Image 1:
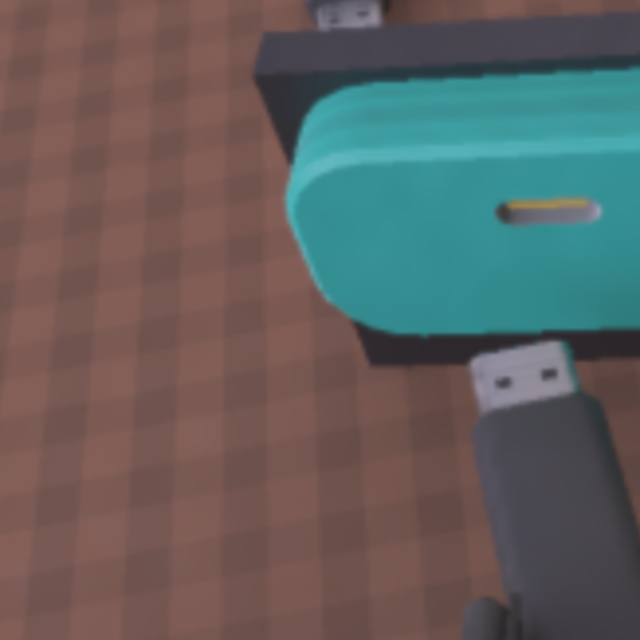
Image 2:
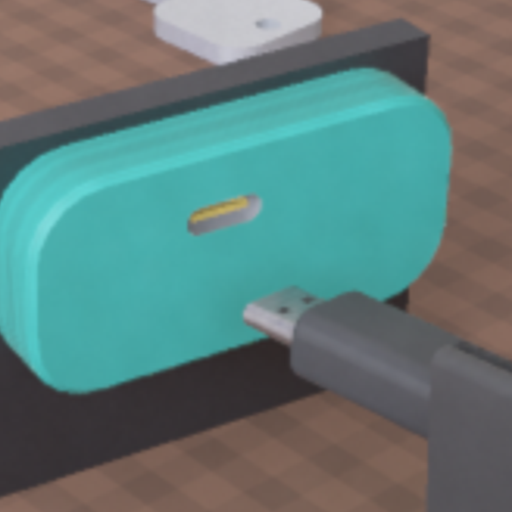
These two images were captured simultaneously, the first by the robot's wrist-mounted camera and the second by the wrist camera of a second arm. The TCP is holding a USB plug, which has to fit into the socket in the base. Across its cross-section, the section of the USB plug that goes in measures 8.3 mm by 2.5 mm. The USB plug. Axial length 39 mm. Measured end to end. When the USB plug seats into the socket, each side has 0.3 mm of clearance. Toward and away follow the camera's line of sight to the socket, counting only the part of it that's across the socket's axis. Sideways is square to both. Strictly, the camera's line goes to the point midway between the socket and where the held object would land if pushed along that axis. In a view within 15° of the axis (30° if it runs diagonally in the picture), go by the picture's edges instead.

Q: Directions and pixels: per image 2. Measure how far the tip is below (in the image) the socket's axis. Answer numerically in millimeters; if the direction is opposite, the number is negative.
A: 4.1

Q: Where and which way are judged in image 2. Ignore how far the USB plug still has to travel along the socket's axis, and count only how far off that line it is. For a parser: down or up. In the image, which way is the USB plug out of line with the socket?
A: down

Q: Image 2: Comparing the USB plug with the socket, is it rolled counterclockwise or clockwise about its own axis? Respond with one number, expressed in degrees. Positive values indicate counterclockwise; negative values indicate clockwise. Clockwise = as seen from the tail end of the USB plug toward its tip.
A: -7

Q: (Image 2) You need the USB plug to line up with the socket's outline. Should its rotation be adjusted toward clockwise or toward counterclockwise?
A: It should be adjusted toward counterclockwise.

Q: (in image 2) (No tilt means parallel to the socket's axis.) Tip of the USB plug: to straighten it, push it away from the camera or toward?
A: Away

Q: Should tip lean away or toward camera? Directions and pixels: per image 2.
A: away

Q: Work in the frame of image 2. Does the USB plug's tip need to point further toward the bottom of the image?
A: No

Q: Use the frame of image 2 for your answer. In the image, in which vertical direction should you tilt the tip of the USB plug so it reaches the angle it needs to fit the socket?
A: Up

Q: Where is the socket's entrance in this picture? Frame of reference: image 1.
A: [547, 211]

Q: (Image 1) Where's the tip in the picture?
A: [518, 355]

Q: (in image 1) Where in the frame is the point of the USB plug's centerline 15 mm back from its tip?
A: [559, 512]

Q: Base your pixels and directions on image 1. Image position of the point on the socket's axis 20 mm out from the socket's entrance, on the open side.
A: [530, 415]

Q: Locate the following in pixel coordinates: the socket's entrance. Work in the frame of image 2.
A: [224, 214]

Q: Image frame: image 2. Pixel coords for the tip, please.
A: [268, 304]

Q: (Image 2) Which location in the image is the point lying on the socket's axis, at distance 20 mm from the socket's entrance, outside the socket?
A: [334, 305]

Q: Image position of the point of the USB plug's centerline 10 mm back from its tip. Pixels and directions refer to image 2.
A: [347, 342]

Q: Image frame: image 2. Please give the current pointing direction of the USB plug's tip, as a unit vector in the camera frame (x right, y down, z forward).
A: [-0.67, -0.34, 0.66]

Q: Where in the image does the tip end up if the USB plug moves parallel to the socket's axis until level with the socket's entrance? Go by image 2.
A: [206, 250]

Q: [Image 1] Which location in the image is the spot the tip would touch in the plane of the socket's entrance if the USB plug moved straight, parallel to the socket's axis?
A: [529, 240]

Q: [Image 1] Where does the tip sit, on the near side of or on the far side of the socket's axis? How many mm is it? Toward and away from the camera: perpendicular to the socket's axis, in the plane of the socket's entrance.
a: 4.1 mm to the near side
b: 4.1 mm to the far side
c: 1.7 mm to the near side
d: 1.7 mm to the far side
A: b

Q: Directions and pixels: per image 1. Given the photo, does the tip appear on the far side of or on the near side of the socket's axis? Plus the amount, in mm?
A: far side, 4.1 mm
